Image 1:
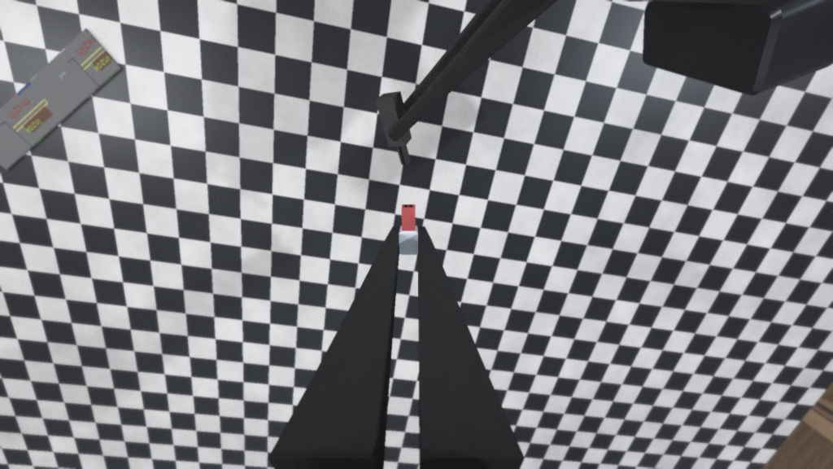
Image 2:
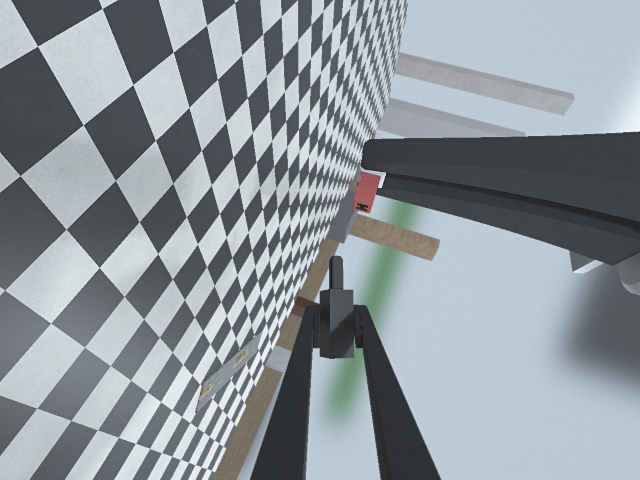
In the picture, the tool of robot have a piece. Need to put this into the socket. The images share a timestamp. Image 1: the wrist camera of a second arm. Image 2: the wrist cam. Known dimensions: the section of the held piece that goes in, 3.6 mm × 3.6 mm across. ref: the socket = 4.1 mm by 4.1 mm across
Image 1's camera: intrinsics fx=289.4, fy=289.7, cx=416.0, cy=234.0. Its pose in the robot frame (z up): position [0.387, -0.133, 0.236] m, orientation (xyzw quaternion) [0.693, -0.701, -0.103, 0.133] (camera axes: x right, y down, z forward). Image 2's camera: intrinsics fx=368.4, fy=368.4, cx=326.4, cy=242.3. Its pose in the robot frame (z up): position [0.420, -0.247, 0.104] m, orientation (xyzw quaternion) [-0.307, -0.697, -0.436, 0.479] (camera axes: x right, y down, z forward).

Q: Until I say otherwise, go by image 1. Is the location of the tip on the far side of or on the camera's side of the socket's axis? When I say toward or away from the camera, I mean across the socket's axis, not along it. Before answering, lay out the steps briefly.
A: Image 1: tip at (406, 164), socket at (408, 205)
Image 2: tip at (336, 256), socket at (362, 207)
Let g be the gap along the axis, d the offset away from image 1's camera, and s the offset to the right in image 1
s ≈ -0.8 mm
In image 1 it looks 20.7 mm out along the axis: 0.95 g + 0.31 d = 20.7
In image 2 it looks -3.8 mm across the axis (right is positive): -1.0 d - 0.06 s = -3.8
Solving: g = 20.5 mm, d = 3.8 mm
=> Far side
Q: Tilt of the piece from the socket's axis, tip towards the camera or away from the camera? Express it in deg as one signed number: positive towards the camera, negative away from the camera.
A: -16
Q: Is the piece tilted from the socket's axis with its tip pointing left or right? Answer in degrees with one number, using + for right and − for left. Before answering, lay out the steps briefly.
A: Tip at (406, 164)
30 mm back along its center line: (389, 101)
If it were straight, that would be at (405, 97)
The difference has a component of 15.5 px left
At about 2.25 px/mm, that's 15.5 / 2.25 = 6.9 mm
Its tail end leans asin(6.9 / 30) = 13° that way, so its tip points right
=> 13
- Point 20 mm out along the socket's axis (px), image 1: (407, 166)
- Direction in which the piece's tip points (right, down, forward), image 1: [0.22, 0.74, 0.63]
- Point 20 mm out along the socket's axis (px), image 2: (347, 256)
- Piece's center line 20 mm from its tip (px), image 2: (336, 316)
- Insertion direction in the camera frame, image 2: [0.28, -0.87, 0.41]
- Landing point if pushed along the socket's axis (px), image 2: (351, 205)
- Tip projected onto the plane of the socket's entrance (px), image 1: (406, 203)
